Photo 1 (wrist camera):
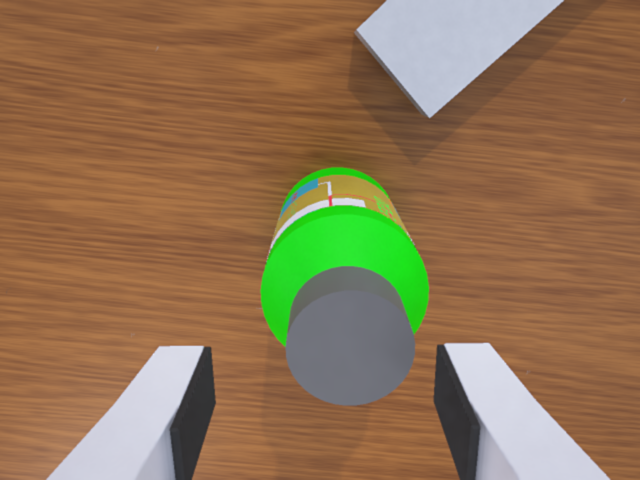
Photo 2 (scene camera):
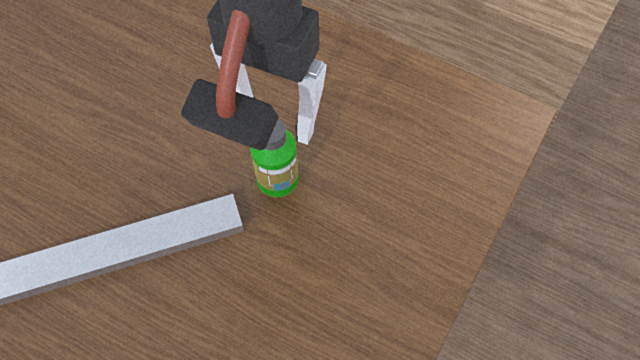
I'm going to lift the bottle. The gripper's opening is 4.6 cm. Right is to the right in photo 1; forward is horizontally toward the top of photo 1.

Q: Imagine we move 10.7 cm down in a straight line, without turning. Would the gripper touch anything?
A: Yes
